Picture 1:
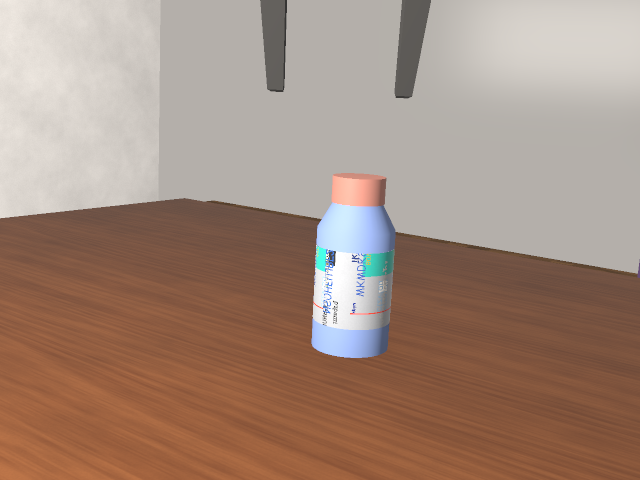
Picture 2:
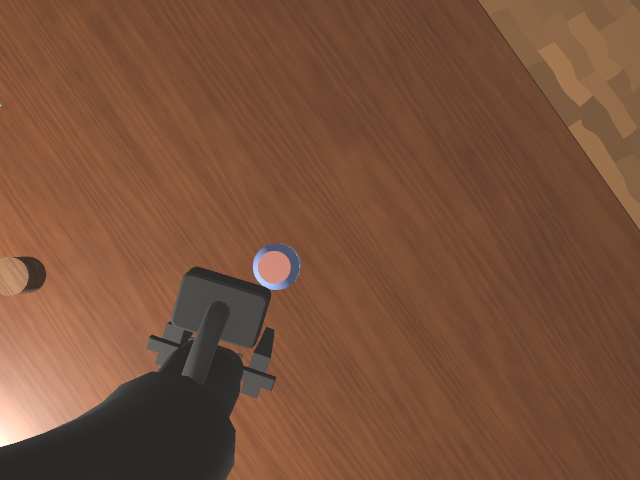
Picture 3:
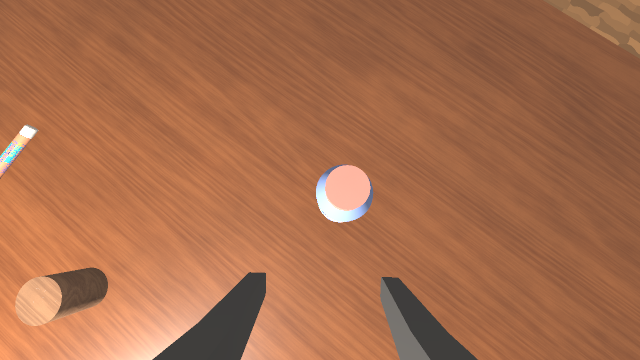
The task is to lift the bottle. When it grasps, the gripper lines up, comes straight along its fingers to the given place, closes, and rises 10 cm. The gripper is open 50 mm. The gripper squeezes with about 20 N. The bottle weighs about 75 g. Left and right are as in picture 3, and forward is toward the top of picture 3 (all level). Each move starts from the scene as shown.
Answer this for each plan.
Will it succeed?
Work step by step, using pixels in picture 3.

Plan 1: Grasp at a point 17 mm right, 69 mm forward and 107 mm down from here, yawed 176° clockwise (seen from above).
Open fingertips: (314, 175) and (372, 172)
Their height above the table: 28 mm
Way in: clear.
The fingers overlap it by 21 mm from their tips.
They meet a corner or a slope.
That's too steep for friction to hold.
Answer: No.

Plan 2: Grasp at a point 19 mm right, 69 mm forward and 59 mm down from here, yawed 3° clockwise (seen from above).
Open fingertips: (314, 158) and (386, 164)
Their height above the table: 75 mm
Way in: clear.
The fingers overlap it by 19 mm from their tips.
They meet a corner or a slope.
That's too steep for friction to hold.
Answer: No.

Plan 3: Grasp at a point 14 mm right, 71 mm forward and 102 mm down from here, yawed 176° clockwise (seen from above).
Open fingertips: (310, 172) and (368, 170)
Their height above the table: 33 mm
Way in: clear.
The fingers overlap it by 15 mm from their tips.
They meet a corner or a slope.
That's too steep for friction to hold.
Answer: No.

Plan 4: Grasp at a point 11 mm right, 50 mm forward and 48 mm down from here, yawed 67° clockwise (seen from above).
Open fingertips: (326, 150) and (355, 222)
Their height above the table: 86 mm
Way in: clear.
The fingers overlap it by 7 mm from their tips.
Width at the pads: 27 mm
Once gripped, the pads press on it head-on.
Weight: about 75 g
Center of mass: (342, 195)
The pads can hold that.
Answer: Yes.

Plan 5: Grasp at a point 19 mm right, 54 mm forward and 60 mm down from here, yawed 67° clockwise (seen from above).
Open fingertips: (337, 150) and (364, 218)
Their height above the table: 75 mm
Way in: clear.
The fingers overlap it by 19 mm from their tips.
Width at the pads: 30 mm
Once gripped, the pads press on it about 30° from head-on.
Weight: about 75 g
Center of mass: (342, 195)
The pads can hold that.
Answer: Yes.

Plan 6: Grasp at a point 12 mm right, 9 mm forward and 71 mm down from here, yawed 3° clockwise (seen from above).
Open fingertips: (305, 245) and (376, 252)
Their height above the table: 63 mm
Way in: clear.
Between the pads: nothing. They close 18 mm to the side of it.
Answer: No.
